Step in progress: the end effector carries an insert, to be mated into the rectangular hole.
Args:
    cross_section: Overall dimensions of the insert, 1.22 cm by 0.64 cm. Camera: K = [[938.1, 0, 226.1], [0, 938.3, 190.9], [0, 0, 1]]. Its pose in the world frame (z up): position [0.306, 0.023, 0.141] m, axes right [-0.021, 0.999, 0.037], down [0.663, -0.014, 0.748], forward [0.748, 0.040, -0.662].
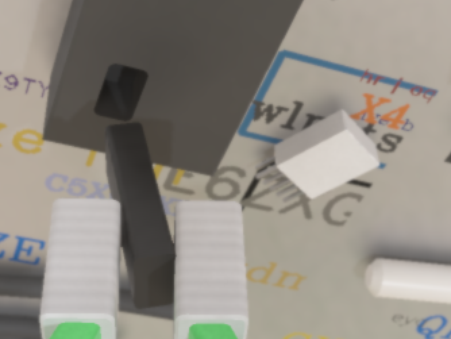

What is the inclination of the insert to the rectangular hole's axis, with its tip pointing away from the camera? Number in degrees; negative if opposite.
4

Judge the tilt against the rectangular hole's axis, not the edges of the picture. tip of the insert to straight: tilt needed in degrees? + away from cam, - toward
-4°

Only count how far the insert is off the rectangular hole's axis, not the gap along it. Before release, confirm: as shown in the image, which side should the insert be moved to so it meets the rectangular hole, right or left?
Left

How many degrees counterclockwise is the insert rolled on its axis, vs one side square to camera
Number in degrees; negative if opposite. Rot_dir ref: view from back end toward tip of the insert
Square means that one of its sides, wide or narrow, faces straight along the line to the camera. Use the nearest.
-9

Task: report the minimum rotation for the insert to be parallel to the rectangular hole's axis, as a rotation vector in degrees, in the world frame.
[11, 3, 0]

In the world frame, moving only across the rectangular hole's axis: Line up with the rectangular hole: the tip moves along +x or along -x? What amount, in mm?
5.0 mm -x

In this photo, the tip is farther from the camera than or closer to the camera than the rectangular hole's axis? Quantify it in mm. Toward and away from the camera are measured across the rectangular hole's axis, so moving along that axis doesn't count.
5.0 mm farther

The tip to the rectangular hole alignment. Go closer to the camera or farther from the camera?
Closer

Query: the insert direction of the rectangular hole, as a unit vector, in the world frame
[0.00, 0.00, -1.00]

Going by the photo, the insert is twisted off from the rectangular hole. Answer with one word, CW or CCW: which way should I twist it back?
CW

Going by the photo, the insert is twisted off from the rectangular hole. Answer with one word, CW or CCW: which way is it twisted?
CCW

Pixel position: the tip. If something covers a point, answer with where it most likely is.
[123, 150]

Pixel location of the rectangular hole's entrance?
[120, 93]

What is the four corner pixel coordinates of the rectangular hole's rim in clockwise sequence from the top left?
[110, 61], [150, 71], [130, 122], [92, 114]

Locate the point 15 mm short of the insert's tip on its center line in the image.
[138, 212]

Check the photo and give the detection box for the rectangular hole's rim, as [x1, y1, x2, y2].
[92, 61, 150, 122]

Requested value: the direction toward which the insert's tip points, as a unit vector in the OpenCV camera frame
[-0.23, -0.70, 0.67]

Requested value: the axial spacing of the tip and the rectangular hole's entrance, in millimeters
8.9

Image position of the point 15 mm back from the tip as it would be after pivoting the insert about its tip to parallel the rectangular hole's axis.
[120, 216]

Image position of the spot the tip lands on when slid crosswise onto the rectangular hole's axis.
[118, 129]

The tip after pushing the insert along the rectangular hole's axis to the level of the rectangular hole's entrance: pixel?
[125, 114]
